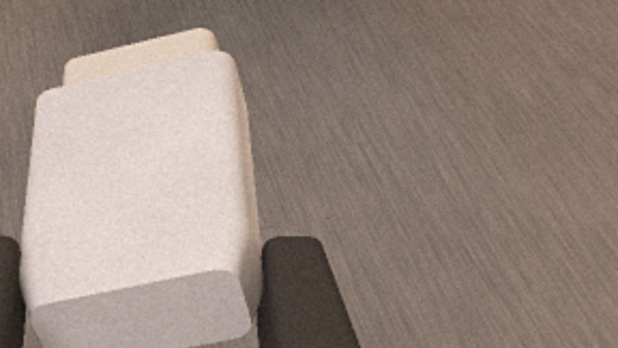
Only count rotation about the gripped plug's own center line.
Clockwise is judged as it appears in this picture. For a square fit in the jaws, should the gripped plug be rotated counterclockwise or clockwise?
clockwise

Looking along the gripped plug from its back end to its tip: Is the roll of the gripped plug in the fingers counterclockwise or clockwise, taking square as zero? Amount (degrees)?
counterclockwise, 16°

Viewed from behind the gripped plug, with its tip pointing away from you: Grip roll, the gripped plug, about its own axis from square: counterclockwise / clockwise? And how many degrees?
counterclockwise, 16°

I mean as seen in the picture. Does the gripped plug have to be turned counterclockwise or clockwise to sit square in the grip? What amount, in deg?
clockwise, 16°
